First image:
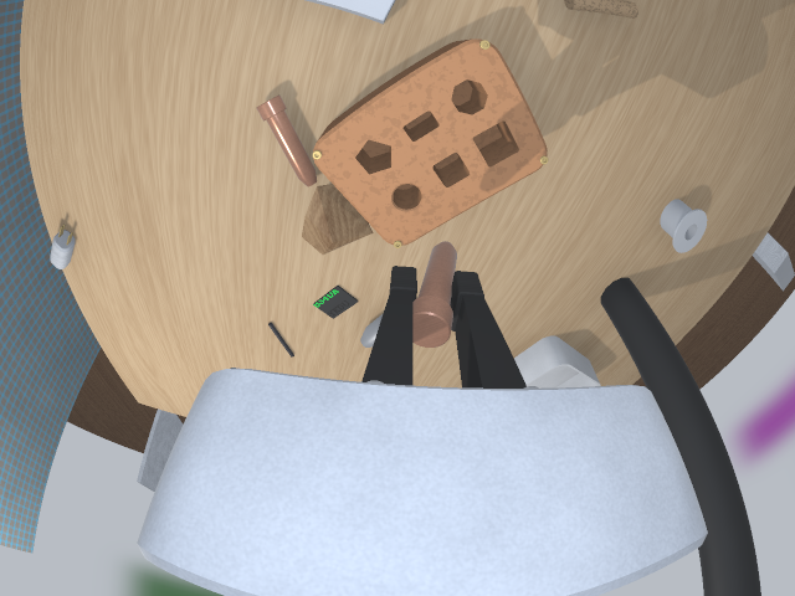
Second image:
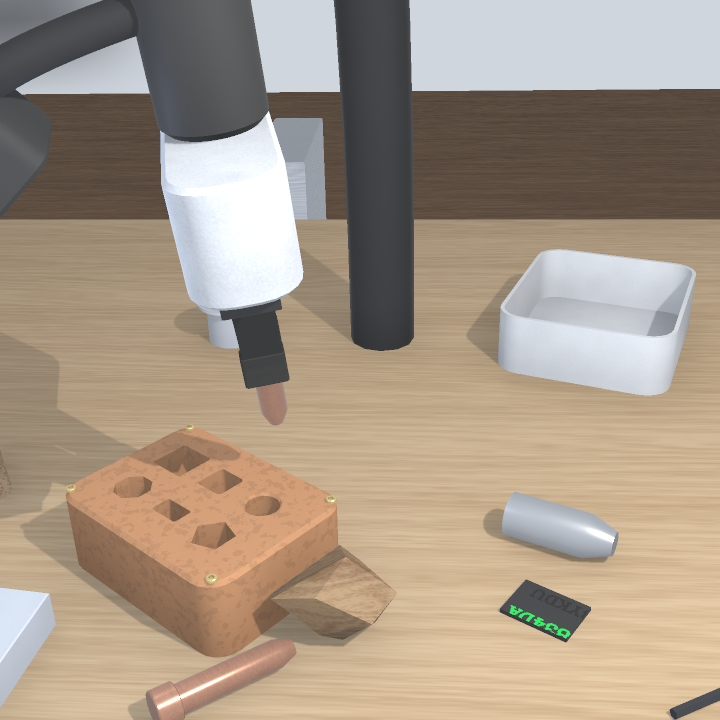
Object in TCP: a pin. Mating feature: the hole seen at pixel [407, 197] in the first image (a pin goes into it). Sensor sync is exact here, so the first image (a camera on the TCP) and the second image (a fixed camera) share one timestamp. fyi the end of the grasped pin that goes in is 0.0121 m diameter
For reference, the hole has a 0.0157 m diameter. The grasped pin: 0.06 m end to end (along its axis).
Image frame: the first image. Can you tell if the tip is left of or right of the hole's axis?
right

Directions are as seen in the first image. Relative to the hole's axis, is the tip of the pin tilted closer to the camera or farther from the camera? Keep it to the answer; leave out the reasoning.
farther

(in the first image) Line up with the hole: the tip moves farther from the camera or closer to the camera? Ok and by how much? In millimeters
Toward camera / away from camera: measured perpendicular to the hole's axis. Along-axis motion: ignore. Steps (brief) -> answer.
The first image: tip at (445, 247), hole at (407, 197)
The second image: tip at (276, 419), hole at (262, 504)
Let g be the gap along the axis, d the offset away from the first image's camera, and s the offset to the right in the first image
s ≈ 12.7 mm
In the first image it looks 26.7 mm out along the axis: 0.44 g + 0.9 d - 0.08 s = 26.7
In the second image it looks 36.9 mm out along the axis: 0.82 g + 0.2 d + 0.54 s = 36.9
Solving: g = 33.1 mm, d = 14.6 mm
Answer: closer, 14.6 mm

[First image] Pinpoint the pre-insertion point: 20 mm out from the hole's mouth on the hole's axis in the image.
(410, 215)

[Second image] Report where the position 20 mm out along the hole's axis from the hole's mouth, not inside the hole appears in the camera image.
(259, 466)

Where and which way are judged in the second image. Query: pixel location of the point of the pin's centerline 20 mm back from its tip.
(270, 388)

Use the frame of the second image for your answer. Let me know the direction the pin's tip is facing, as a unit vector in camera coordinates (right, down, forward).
[0.07, 0.71, 0.70]

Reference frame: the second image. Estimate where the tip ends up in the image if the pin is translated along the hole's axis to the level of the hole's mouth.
(280, 481)

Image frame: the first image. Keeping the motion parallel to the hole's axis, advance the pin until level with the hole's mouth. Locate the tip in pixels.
(435, 214)
